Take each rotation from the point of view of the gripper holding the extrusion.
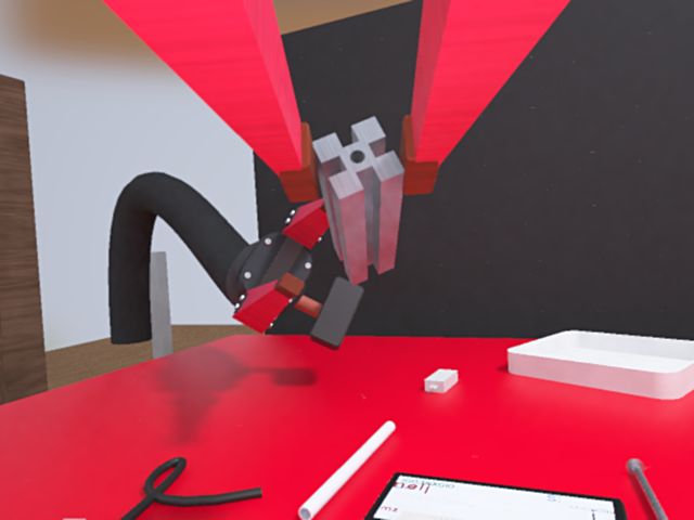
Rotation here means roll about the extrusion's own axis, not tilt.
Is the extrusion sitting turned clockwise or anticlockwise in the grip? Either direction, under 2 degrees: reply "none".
Anticlockwise
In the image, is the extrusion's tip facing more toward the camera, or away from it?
Away
